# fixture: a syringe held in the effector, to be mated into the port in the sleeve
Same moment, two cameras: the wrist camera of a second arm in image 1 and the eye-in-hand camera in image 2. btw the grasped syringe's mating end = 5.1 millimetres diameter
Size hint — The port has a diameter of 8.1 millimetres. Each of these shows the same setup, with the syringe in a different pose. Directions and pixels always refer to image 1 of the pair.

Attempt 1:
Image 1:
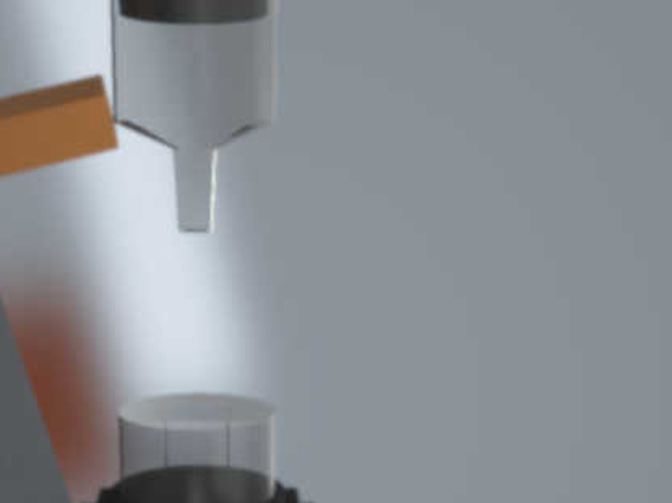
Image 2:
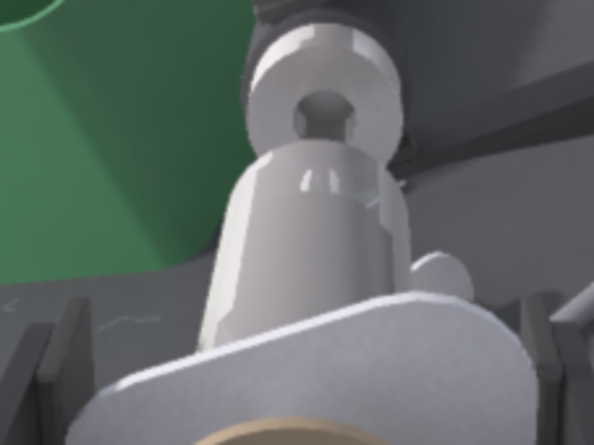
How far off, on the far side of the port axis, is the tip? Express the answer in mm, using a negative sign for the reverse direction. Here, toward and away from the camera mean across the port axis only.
0.0
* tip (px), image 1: (195, 230)
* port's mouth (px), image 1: (196, 410)

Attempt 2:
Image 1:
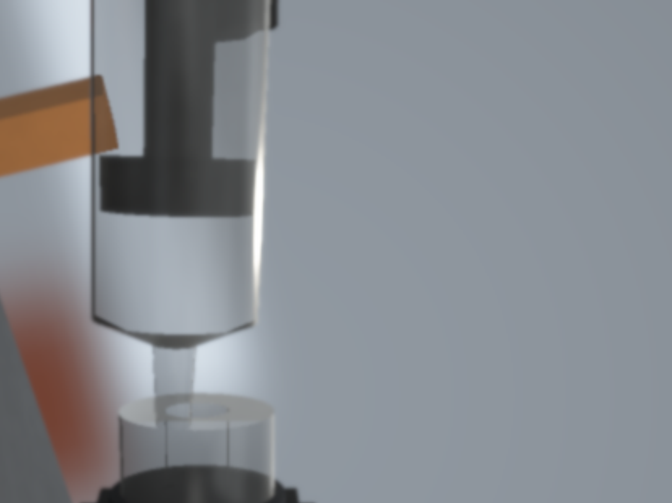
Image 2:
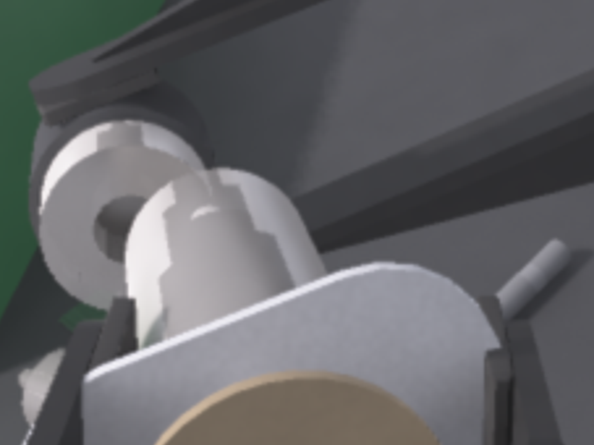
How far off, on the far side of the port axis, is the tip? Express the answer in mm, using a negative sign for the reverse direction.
-8.2
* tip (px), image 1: (173, 425)
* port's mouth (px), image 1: (196, 410)
